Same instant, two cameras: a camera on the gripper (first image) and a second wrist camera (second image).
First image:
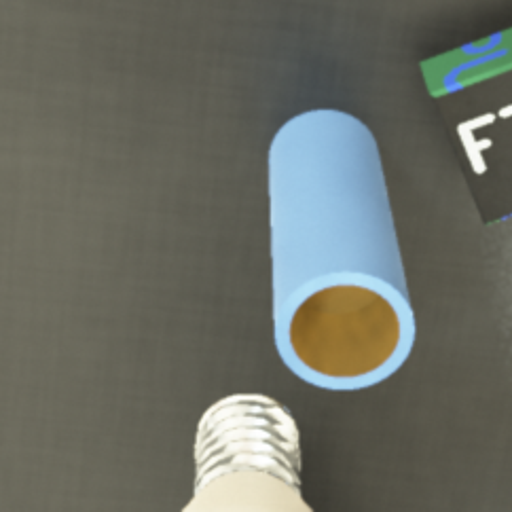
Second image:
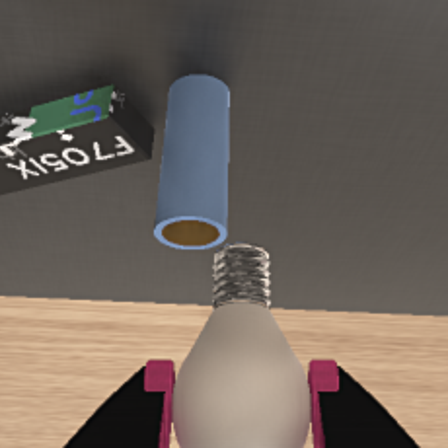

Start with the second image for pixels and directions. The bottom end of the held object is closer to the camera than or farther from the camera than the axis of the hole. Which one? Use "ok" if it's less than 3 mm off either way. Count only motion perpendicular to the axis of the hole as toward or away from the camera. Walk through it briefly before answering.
The second image: leading end at (241, 253), hole at (190, 233)
The first image: leading end at (247, 431), hole at (344, 331)
Let g be the gap along the axis, d the offset away from the second image's camera, and s the offset to the right in the second image
s ≈ 11.5 mm
In the second image it looks 3.6 mm out along the axis: 0.91 g + 0.42 d - 0.02 s = 3.6
In the first image it looks 9.7 mm out along the axis: 0.62 g - 0.77 d - 0.13 s = 9.7
Solving: g = 8.0 mm, d = -8.1 mm
So: closer

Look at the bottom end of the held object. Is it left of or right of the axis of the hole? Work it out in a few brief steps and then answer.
Leading end at (241, 253), hole at (190, 233)
Gap along the axis ≈ 8.0 mm
Pushed straight in, it lands at (241, 218)
Its miss has a component of 50.4 px right
Scale that way ≈ 4.39 px/mm
Offset = 50.4 / 4.39 = 11.5 mm
So: right

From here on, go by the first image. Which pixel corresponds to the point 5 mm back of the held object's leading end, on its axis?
(247, 465)

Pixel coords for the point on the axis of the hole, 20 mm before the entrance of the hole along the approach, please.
(360, 459)

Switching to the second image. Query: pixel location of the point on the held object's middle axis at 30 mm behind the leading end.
(241, 423)

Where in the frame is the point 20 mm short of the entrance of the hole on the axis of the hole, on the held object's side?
(184, 328)

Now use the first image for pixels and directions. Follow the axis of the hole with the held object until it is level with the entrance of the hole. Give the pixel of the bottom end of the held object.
(247, 383)
